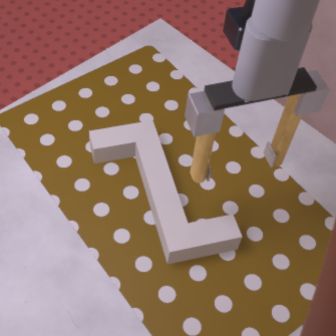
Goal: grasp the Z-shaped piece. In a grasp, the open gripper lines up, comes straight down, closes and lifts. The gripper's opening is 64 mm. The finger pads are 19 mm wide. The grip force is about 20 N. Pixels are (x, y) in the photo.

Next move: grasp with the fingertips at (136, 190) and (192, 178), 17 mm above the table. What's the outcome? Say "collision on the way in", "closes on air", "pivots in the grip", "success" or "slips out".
success
